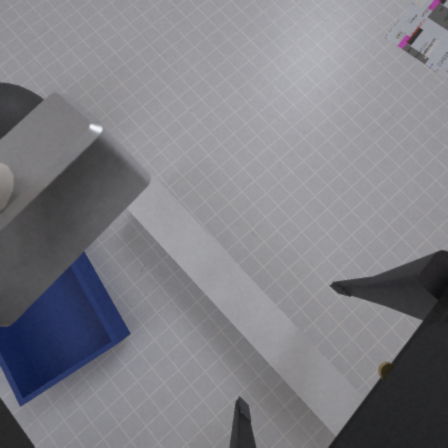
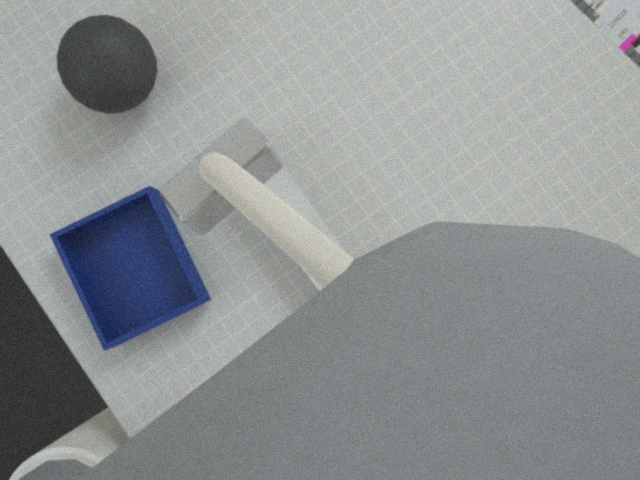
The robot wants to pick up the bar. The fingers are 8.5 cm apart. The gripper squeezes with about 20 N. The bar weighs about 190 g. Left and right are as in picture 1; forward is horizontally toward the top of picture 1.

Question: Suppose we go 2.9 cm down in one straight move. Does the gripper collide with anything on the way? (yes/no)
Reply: no
